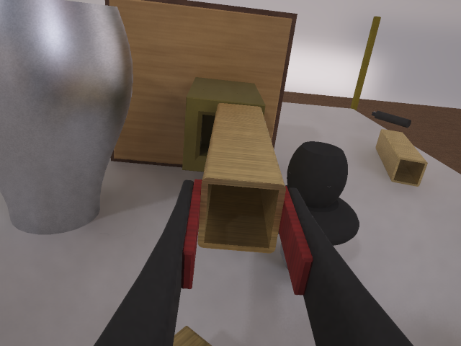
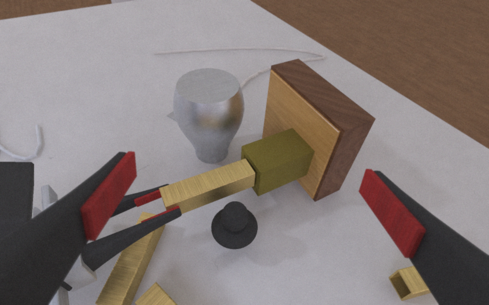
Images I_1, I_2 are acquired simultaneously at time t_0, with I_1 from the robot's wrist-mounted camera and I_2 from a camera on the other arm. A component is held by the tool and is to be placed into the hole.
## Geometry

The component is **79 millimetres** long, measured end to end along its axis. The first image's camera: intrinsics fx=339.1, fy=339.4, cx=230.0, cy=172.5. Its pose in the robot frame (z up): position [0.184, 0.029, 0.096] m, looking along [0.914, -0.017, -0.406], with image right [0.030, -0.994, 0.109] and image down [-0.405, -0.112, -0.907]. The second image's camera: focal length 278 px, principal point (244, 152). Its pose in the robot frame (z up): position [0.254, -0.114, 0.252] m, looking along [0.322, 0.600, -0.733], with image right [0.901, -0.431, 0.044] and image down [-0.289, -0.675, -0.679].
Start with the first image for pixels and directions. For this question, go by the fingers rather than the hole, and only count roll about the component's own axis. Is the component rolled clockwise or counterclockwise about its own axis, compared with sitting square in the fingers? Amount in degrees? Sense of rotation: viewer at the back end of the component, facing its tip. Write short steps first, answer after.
Across its tip, its midline runs from (215, 124) to (259, 128)
Square in the fingers, that would run from (215, 124) to (259, 128)
So it's rolled about 0°
Answer: 0 degrees
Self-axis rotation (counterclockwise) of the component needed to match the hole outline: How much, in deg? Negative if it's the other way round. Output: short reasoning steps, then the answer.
Across its tip, its midline runs from (215, 124) to (259, 128)
Matched to the hole, that would run from (215, 123) to (259, 128)
So it's rolled about 1° counterclockwise
Answer: -1
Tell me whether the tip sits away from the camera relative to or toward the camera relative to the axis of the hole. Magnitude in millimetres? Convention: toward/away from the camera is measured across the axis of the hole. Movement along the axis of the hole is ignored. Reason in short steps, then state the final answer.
The first image: tip at (237, 126), hole at (222, 139)
The second image: tip at (249, 172), hole at (249, 171)
Let g be the gap along the axis, d the offset away from the first image's camera, and s the offset to the right in the first image
s ≈ 7.5 mm
In the first image it looks -5.8 mm out along the axis: 0.32 g + 0.95 d - 0.07 s = -5.8
In the second image it looks 0.4 mm out along the axis: 0.94 g + 0.25 d - 0.24 s = 0.4
Solving: g = 4.2 mm, d = -7.0 mm
Answer: 7.0 mm toward
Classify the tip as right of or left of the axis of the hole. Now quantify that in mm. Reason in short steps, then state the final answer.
Tip at (237, 126), hole at (222, 139)
Gap along the axis ≈ 4.3 mm
Pushed straight in, it lands at (237, 123)
Its miss has a component of 15.9 px right
Scale that way ≈ 2.1 px/mm
Offset = 15.9 / 2.1 = 7.6 mm
Answer: 7.6 mm right
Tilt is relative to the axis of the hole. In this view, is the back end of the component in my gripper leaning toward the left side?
Yes
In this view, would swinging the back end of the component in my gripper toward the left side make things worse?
Yes
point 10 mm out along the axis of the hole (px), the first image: (222, 146)
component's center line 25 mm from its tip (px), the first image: (238, 144)
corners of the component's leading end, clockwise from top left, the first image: (217, 102), (262, 106), (256, 148), (214, 144)
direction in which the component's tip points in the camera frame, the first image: [0.01, -0.41, 0.91]
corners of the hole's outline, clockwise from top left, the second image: (244, 157), (255, 172), (254, 185), (244, 170)
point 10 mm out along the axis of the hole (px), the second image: (240, 175)
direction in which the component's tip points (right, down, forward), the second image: [0.89, -0.30, 0.33]
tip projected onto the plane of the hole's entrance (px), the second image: (253, 170)
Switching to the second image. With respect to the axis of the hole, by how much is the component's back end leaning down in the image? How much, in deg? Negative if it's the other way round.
-2
